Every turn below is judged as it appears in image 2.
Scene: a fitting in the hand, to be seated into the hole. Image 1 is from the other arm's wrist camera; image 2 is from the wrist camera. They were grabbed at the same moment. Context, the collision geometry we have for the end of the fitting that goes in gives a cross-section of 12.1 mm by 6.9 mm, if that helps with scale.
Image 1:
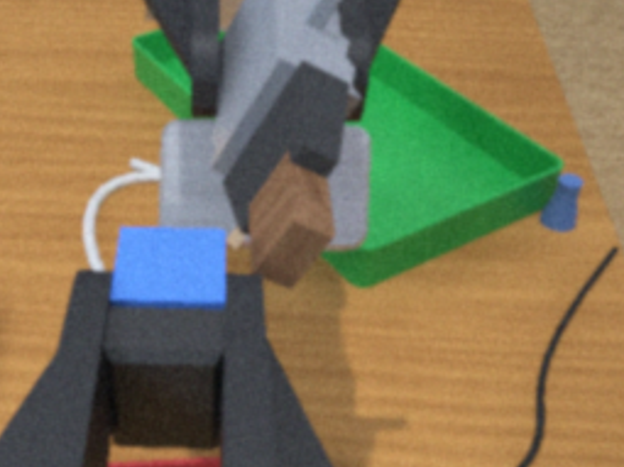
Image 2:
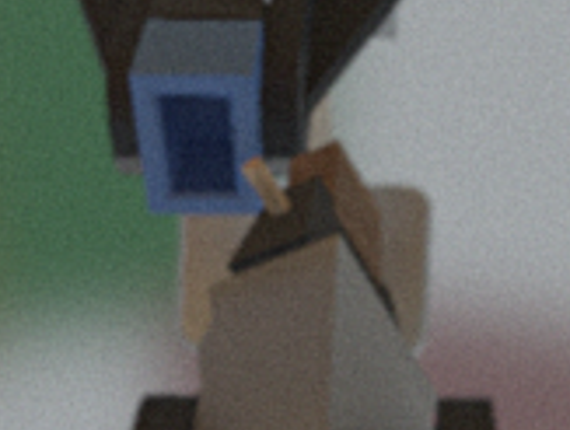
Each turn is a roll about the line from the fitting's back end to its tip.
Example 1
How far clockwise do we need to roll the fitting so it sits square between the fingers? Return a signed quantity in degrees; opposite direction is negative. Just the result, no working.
26
